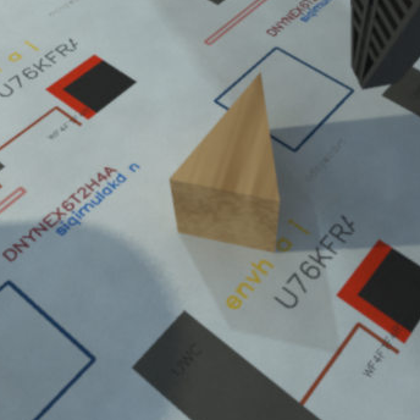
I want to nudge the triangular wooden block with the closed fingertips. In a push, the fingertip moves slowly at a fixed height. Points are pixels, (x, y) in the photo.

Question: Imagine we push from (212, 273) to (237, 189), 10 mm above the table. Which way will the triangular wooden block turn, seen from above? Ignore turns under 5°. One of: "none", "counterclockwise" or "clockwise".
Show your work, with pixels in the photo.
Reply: In the photo, it goes mostly up.
The center of mass is at (237, 175). Projected to the push's height, it's at (237, 187).
The push's line passes through the center of mass.
Pushing up, through the center of mass, slides it with almost no turn.
Answer: none
